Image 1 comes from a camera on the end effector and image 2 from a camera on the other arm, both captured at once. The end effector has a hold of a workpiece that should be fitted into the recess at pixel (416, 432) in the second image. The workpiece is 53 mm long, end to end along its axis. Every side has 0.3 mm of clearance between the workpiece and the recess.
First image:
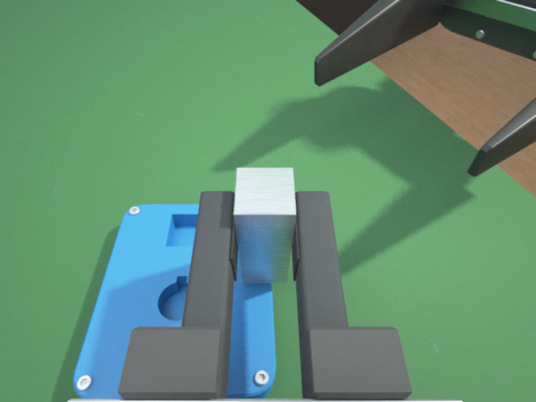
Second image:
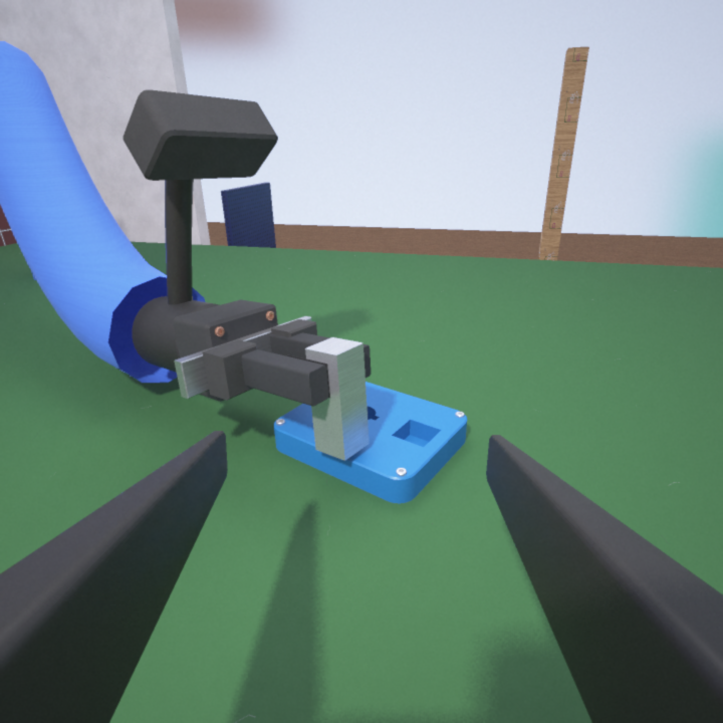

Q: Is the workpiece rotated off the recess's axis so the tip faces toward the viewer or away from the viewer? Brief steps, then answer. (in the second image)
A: Tip at (342, 447)
50 mm back along its center line: (334, 352)
If it were straight, that would be at (338, 355)
The difference has a component of 3.6 px away from the viewer
At about 0.9 px/mm, that's 3.6 / 0.9 = 4.0 mm
Its upper end leans asin(4.0 / 50) = 5° that way, so its tip points toward the viewer
=> toward
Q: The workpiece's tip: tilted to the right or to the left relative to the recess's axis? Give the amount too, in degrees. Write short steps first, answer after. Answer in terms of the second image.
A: Tip at (342, 447)
50 mm back along its center line: (334, 352)
If it were straight, that would be at (338, 355)
The difference has a component of 4.6 px to the left
At about 2.18 px/mm, that's 4.6 / 2.18 = 2.1 mm
Its upper end leans asin(2.1 / 50) = 2° that way, so its tip points to the right
=> 2 degrees right
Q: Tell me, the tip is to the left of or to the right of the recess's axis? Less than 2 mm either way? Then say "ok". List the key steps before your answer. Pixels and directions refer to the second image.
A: Tip at (342, 447), recess at (416, 432)
Gap along the axis ≈ 3.4 mm
Pushed straight in, it lands at (342, 452)
Its miss has a component of 73.6 px to the left
Scale that way ≈ 1.94 px/mm
Offset = 73.6 / 1.94 = 37.9 mm
=> left
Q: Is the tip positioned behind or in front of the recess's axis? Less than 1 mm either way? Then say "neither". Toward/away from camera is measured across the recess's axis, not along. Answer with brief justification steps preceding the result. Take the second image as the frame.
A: The second image: tip at (342, 447), recess at (416, 432)
The first image: tip at (264, 263), recess at (188, 229)
Let g be the gap along the axis, d the offset away from the second image's camera, and s the offset to the right in the second image
s ≈ -37.9 mm
In the second image it looks -8.9 mm out along the axis: 0.84 g + 0.54 d + 0.05 s = -8.9
In the first image it looks 28.8 mm across the axis (right is positive): -0.96 d - 0.29 s = 28.8
Solving: g = 3.6 mm, d = -18.6 mm
=> in front
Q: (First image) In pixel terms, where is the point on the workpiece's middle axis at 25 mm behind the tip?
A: (264, 234)
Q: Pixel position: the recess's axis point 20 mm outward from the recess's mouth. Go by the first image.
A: (182, 203)
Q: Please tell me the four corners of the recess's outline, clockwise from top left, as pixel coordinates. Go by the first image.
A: (171, 214), (210, 214), (207, 246), (165, 246)
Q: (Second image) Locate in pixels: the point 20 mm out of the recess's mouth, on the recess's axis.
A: (417, 399)
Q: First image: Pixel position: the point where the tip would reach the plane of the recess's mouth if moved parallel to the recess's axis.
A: (264, 267)
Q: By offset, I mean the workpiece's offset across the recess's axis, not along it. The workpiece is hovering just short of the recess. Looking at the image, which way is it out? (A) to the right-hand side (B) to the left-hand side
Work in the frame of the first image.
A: A
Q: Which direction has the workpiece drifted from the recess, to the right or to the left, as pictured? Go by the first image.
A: It has drifted to the right.
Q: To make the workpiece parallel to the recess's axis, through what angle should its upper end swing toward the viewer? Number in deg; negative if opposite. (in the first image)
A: -4
